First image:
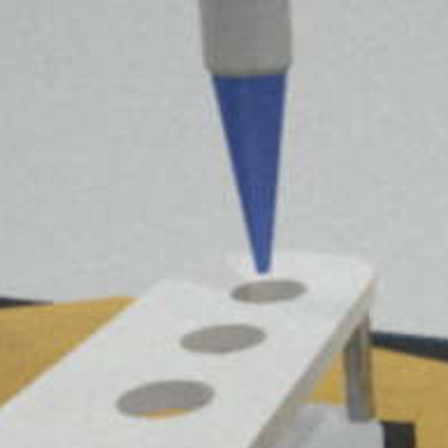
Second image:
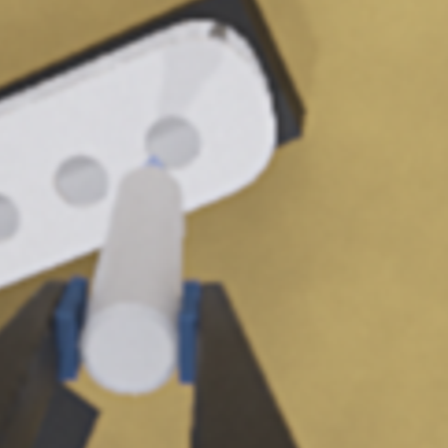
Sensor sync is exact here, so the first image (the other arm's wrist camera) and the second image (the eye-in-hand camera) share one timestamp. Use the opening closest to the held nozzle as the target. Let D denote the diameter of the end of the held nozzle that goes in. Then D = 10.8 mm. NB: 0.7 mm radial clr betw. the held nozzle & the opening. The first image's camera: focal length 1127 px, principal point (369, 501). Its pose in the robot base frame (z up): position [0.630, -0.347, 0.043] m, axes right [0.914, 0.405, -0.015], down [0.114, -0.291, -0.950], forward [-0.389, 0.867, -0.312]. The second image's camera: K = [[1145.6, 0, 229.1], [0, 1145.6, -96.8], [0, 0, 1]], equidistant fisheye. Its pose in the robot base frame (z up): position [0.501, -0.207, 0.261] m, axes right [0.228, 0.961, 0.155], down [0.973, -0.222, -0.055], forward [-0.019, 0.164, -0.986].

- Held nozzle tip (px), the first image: (263, 271)
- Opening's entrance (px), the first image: (269, 291)
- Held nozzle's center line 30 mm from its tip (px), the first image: (248, 58)
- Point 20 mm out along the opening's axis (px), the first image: (256, 159)
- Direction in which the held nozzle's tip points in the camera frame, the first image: [0.03, 0.90, 0.44]
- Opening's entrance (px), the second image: (172, 143)
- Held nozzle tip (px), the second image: (153, 160)
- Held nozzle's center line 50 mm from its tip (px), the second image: (144, 231)
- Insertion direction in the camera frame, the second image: [0.00, -0.01, 1.00]
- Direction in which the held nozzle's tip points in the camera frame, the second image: [-0.03, -0.02, 1.00]
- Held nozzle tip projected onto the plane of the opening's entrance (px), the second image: (155, 155)
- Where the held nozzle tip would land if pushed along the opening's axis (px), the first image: (266, 300)

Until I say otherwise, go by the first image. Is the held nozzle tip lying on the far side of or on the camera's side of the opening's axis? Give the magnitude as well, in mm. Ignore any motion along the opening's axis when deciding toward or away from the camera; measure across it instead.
Camera's side, 4.6 mm

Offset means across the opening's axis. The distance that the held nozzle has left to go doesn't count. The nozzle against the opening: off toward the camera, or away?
toward the camera

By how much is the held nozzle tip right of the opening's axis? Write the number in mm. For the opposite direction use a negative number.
-0.6

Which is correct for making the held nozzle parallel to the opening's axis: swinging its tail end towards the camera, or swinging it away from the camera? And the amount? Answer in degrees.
Towards, 1°

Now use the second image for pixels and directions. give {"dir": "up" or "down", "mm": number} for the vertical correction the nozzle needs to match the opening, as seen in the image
{"dir": "up", "mm": 2.7}

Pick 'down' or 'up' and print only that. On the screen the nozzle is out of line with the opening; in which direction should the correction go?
up

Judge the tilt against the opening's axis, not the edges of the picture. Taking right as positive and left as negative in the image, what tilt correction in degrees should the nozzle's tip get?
2°
